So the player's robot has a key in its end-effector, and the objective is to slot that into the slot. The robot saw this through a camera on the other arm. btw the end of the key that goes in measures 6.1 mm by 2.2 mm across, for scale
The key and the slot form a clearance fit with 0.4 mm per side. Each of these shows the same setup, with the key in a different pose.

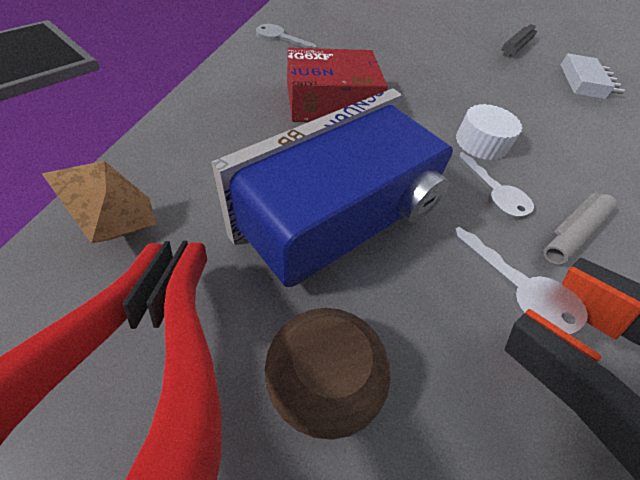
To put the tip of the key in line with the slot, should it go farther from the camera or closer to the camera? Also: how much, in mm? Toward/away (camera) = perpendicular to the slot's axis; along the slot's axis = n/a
farther, 1 mm

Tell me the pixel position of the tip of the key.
[456, 229]

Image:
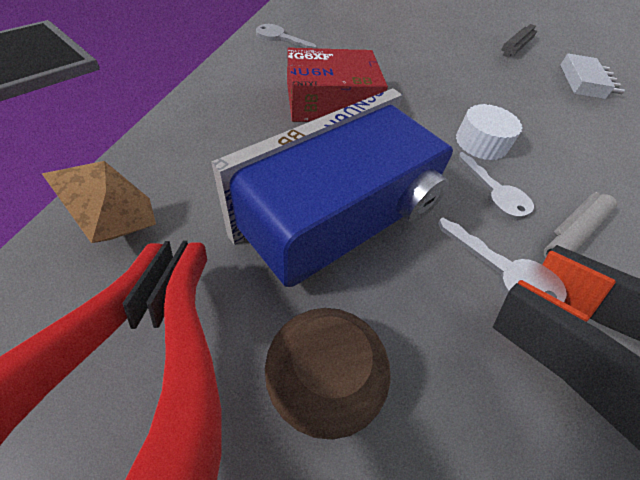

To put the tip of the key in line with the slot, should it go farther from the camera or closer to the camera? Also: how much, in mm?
closer, 1 mm

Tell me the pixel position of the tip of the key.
[440, 220]

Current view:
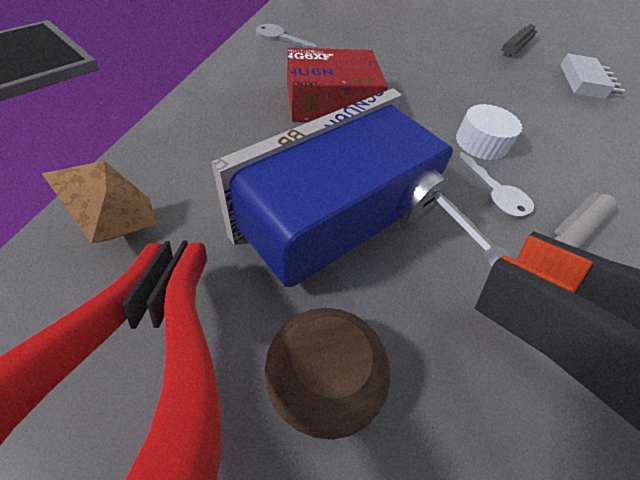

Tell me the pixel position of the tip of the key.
[437, 194]

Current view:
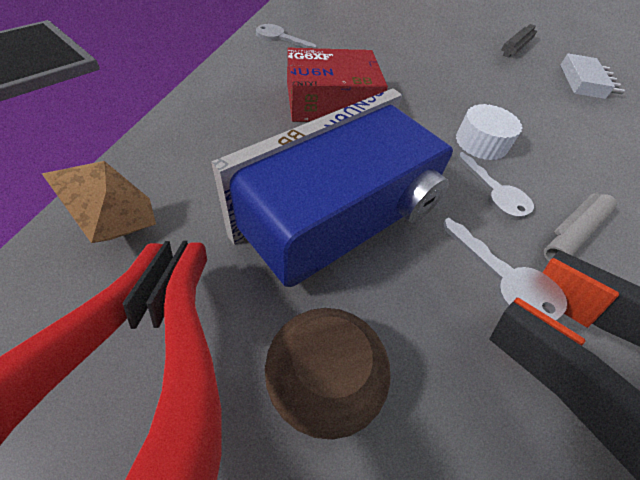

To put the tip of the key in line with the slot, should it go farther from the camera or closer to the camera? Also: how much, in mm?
0 mm

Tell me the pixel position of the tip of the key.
[446, 220]

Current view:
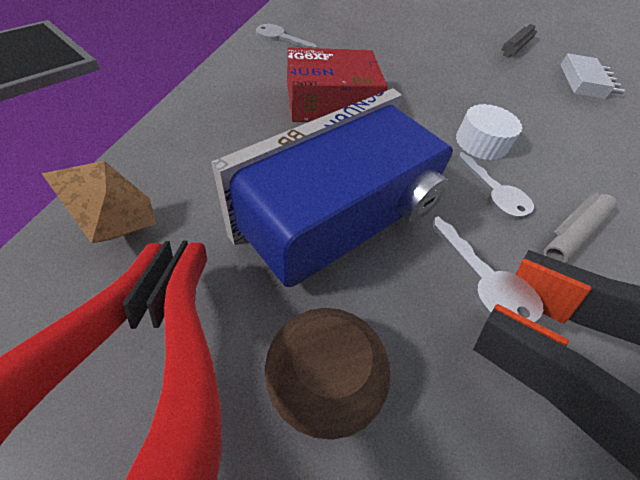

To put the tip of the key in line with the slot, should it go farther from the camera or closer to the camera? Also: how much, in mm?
0 mm

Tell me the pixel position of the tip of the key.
[435, 219]
